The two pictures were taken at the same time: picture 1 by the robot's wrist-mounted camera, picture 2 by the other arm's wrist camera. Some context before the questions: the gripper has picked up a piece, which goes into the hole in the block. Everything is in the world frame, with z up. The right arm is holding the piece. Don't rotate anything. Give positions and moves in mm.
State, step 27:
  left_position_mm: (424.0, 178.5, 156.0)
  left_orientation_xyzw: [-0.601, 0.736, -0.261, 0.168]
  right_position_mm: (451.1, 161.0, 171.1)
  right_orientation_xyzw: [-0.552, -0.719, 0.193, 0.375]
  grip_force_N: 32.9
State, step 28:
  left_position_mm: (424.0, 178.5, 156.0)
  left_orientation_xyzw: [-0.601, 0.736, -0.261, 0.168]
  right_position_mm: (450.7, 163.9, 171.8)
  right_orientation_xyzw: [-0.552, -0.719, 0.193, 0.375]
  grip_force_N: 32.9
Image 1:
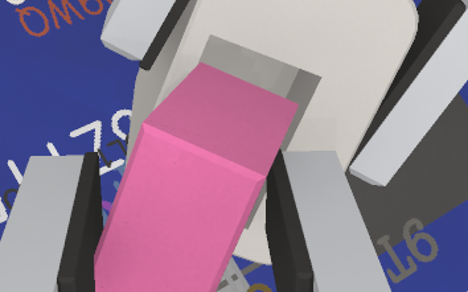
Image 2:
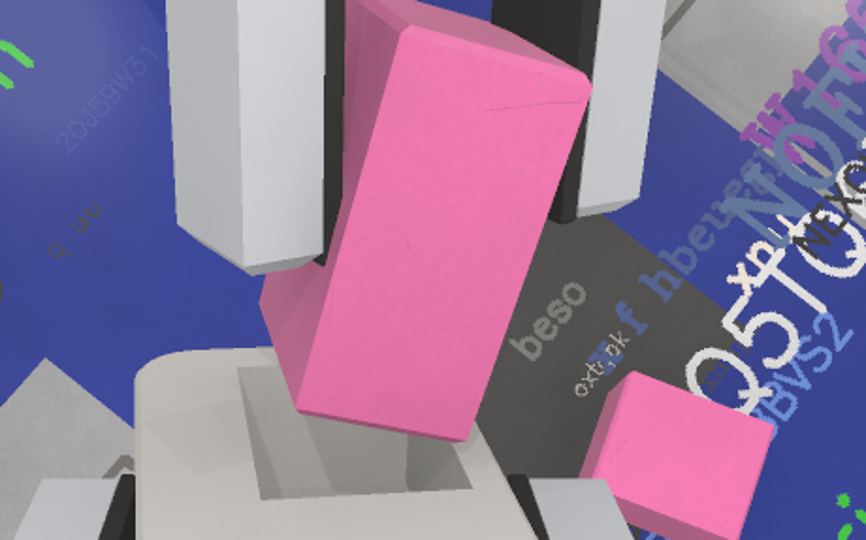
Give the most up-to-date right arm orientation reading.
[-0.552, -0.719, 0.193, 0.375]
